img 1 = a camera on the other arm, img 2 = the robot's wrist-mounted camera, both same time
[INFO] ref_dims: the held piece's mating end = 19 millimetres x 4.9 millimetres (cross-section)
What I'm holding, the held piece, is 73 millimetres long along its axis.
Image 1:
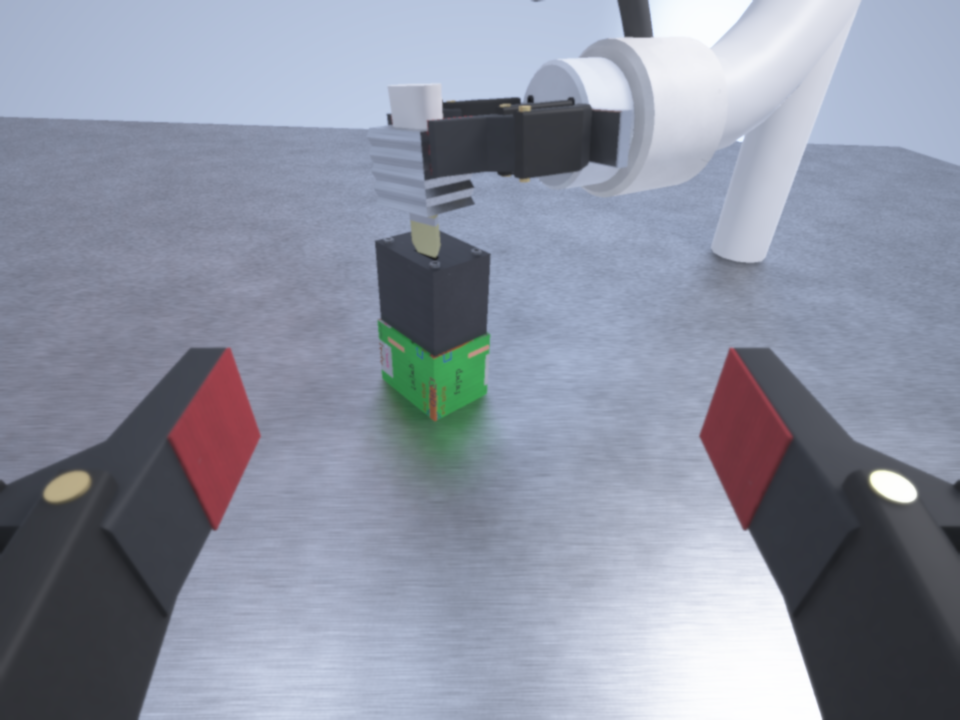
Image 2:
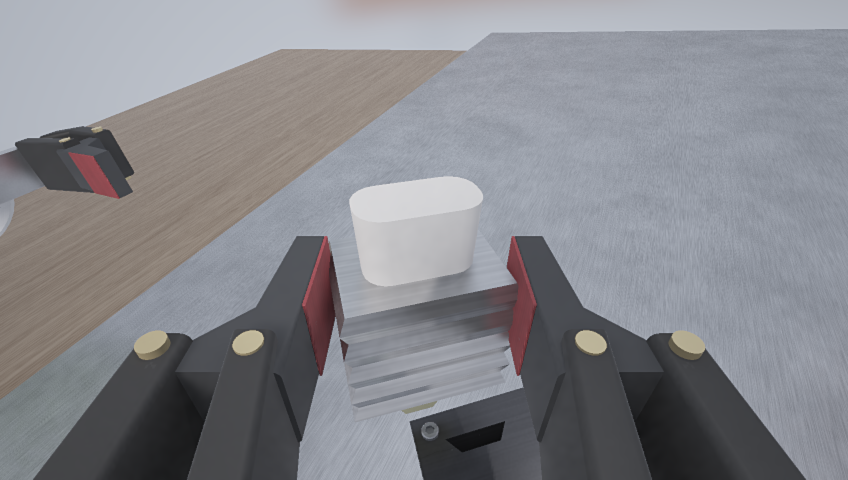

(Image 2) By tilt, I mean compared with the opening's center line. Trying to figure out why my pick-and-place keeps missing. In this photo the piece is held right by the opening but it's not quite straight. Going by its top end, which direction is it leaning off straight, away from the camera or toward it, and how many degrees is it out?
Away from the camera, 2°
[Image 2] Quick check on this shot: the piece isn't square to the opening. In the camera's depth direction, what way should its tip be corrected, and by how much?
Away from the camera, 2°
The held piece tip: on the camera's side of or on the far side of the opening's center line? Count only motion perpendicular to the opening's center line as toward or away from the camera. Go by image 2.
Far side
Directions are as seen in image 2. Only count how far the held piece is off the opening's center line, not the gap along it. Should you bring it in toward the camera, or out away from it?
In toward the camera
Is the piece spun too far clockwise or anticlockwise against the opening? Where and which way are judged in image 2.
anticlockwise
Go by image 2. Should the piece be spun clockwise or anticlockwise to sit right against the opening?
clockwise
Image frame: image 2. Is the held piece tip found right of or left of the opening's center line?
Left
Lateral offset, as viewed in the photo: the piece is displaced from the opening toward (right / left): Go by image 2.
Left
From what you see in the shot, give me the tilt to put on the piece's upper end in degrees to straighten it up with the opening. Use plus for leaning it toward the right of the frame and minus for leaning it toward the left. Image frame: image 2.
-6°
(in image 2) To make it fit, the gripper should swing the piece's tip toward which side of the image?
Right
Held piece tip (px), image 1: (429, 253)
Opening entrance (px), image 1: (428, 254)
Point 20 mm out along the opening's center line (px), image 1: (427, 217)
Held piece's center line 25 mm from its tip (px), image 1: (424, 201)
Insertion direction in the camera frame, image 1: [-0.04, 0.83, 0.56]
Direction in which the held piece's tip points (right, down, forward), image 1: [0.04, 0.87, 0.49]
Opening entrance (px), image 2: (478, 438)
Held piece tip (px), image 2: (417, 405)
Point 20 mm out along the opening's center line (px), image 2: (477, 403)
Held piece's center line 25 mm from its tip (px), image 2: (417, 353)
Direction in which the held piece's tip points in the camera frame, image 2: [0.00, 0.80, 0.60]
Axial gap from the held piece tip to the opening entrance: 8.4 mm
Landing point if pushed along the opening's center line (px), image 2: (420, 419)
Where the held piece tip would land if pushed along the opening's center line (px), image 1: (429, 269)
